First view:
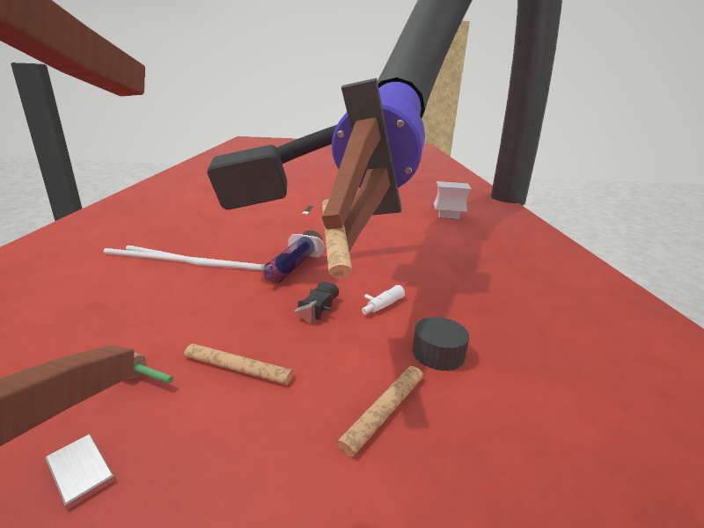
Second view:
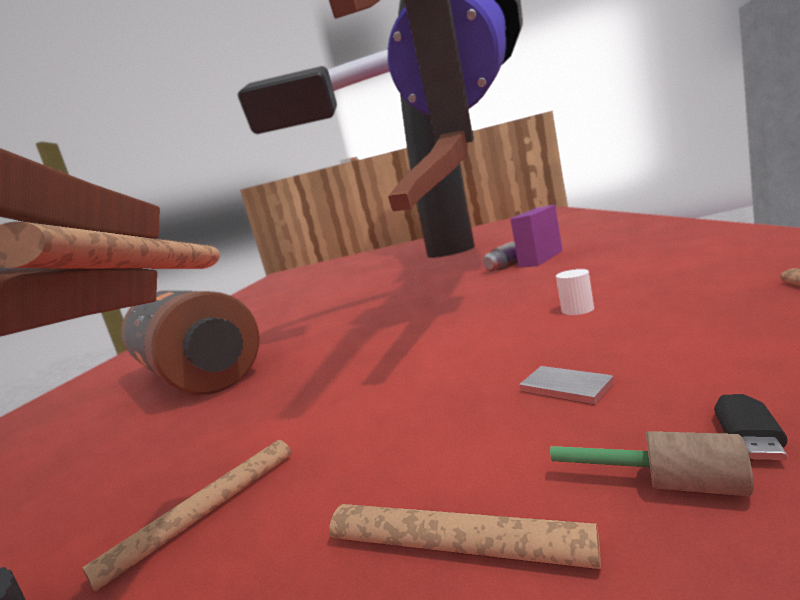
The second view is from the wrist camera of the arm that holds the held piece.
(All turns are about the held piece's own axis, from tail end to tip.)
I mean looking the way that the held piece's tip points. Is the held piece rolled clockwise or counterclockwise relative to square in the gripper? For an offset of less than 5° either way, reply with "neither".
Counterclockwise

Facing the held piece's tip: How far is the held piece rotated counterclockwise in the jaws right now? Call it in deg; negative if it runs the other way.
-17

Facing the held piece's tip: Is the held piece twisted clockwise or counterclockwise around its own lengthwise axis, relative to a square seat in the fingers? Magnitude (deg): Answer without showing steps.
Clockwise, 17°

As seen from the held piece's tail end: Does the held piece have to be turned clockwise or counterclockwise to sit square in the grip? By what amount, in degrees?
Clockwise, 17°
